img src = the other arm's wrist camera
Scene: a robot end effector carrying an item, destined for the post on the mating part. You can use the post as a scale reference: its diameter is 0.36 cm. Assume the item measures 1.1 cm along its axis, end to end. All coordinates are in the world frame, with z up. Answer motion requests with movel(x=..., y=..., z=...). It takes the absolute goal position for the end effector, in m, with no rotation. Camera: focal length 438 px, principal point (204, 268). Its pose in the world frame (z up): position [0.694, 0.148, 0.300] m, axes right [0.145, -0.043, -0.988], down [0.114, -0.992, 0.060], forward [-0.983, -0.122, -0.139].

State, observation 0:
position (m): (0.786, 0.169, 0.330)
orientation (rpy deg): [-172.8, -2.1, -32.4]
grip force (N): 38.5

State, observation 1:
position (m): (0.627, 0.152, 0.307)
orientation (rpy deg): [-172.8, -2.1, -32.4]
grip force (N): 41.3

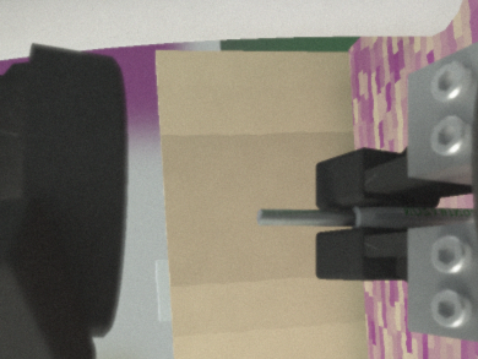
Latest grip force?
41.3 N

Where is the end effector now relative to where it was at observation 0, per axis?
(-0.159, -0.017, -0.023)

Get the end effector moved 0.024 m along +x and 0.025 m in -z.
movel(x=0.651, y=0.152, z=0.282)
